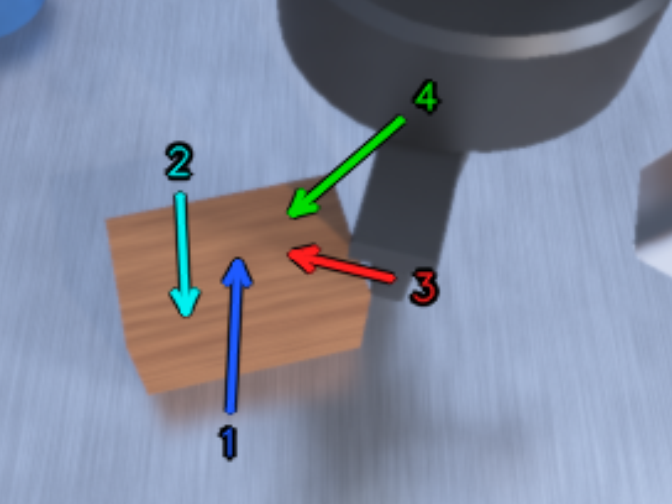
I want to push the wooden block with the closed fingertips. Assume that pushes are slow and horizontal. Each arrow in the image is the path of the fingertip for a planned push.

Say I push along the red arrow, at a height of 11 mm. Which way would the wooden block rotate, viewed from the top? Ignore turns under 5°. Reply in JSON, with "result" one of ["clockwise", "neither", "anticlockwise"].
{"result": "anticlockwise"}
